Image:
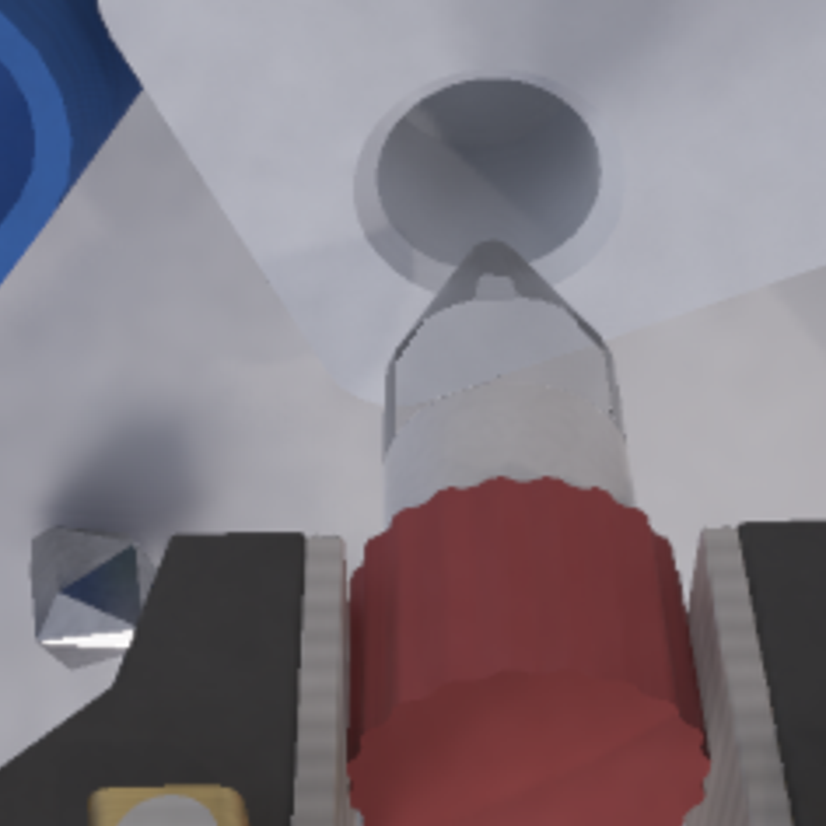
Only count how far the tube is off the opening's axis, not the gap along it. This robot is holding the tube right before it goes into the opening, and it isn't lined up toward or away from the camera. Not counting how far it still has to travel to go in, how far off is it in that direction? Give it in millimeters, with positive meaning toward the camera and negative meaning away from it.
+0.8 mm
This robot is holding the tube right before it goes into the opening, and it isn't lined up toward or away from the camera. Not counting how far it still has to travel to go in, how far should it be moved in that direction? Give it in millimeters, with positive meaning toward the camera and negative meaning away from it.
-0.8 mm
